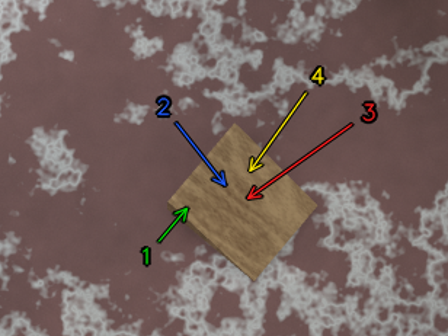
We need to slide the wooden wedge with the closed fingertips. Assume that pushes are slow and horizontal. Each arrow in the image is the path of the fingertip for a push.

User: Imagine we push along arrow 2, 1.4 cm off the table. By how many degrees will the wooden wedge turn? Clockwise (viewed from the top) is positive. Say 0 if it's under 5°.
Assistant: 0
